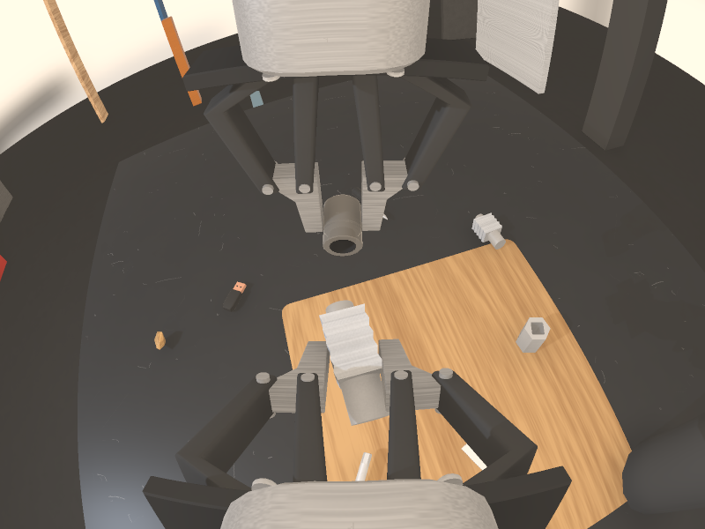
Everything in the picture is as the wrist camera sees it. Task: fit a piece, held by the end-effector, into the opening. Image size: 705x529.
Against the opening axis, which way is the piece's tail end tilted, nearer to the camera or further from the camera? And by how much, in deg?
0°

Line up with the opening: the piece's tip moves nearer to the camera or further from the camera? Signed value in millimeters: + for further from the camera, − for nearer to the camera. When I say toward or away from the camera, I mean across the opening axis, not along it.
-0.7

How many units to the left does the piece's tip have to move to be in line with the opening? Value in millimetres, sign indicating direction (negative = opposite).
-1.8

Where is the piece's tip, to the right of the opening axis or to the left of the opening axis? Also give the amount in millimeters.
1.8 mm left

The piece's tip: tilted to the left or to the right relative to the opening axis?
Left

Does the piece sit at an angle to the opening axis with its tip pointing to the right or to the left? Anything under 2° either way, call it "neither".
Left

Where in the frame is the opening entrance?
[342, 246]

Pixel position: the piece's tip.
[339, 306]

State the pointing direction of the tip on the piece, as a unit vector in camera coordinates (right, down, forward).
[-0.26, -0.85, 0.45]

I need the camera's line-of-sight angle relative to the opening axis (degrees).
59

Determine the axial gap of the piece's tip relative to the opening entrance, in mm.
28.5

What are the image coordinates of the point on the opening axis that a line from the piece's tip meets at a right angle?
[343, 305]

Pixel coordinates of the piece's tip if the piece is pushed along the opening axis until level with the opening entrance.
[338, 247]

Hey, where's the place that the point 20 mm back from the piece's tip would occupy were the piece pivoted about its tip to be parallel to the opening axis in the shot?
[339, 352]
